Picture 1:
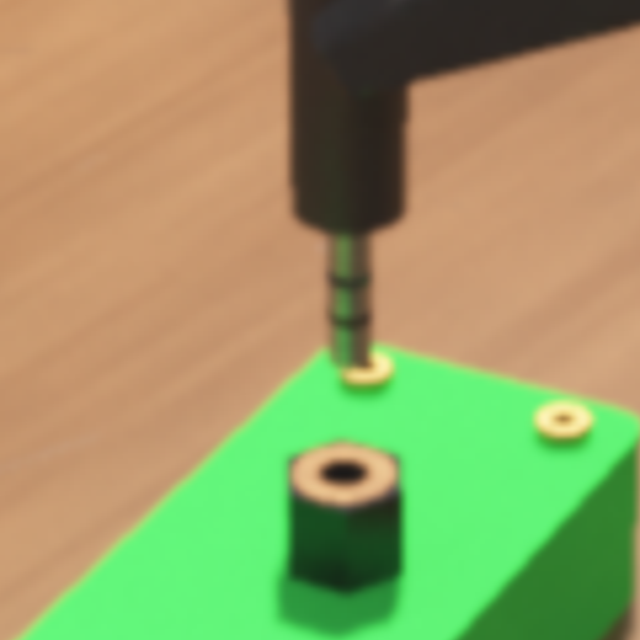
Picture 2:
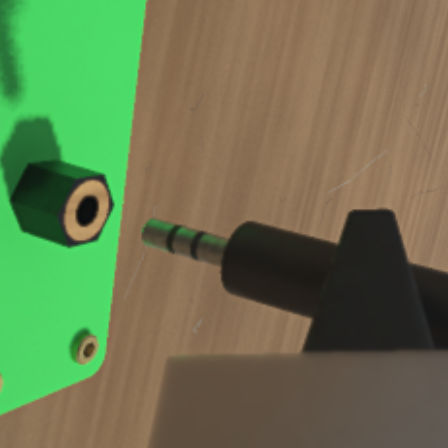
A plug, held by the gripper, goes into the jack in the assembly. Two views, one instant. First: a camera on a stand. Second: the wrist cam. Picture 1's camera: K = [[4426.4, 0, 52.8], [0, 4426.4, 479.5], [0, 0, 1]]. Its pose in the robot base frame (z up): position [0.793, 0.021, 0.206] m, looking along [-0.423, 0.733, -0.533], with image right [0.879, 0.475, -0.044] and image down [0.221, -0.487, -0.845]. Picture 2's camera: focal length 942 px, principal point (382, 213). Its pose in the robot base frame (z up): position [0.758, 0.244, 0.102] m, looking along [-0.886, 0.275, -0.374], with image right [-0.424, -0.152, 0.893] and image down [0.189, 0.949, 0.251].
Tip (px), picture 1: (350, 363)
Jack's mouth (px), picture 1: (344, 473)
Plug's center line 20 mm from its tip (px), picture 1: (348, 135)
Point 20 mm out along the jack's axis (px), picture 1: (341, 246)
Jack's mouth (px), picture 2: (87, 210)
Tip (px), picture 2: (147, 231)
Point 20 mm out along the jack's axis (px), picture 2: (218, 252)
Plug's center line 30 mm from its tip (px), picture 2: (365, 292)
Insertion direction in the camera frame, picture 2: [-0.89, -0.25, 0.37]
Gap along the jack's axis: 10.2 mm
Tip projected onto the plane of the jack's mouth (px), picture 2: (83, 210)
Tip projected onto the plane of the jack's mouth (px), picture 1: (351, 476)
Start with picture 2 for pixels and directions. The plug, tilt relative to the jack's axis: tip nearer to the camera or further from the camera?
Further
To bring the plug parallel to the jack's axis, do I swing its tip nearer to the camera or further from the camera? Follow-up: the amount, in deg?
Nearer, 2°
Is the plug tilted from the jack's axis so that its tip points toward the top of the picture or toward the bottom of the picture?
Down
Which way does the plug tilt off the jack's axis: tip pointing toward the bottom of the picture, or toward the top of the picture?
Down
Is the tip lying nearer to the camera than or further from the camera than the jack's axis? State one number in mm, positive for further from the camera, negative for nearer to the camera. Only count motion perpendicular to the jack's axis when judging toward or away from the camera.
-0.7
